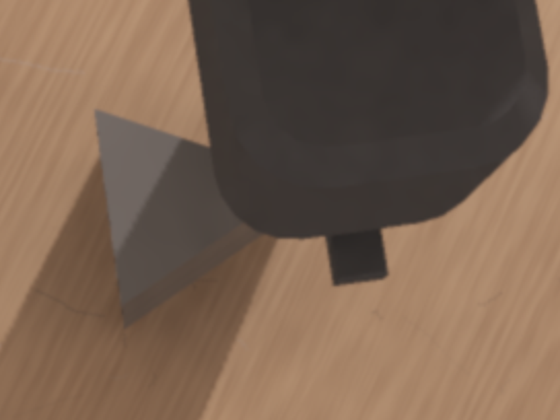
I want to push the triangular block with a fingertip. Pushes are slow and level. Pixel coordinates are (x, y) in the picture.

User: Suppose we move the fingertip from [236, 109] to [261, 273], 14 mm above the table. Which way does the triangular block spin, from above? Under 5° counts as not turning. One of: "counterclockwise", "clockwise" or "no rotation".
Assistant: clockwise
